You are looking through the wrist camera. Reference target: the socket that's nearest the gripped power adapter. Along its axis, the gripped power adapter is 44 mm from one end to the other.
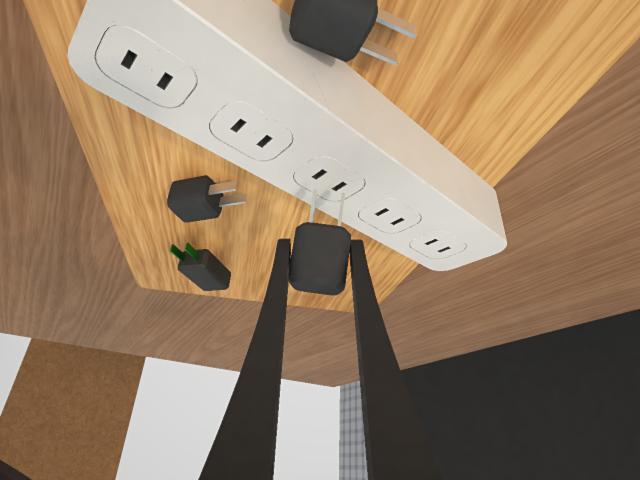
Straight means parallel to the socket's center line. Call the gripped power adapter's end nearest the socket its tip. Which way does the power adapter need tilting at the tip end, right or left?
Left
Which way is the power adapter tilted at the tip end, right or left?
Right
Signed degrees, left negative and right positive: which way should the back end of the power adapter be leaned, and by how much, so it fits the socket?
+6°
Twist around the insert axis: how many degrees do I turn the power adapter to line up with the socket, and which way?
41°, clockwise
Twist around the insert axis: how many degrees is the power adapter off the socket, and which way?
41°, counterclockwise
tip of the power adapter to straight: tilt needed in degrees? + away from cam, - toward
+10°
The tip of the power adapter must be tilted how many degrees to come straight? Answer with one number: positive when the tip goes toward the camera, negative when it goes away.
-10°
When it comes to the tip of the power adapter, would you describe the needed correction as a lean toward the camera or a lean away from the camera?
Away
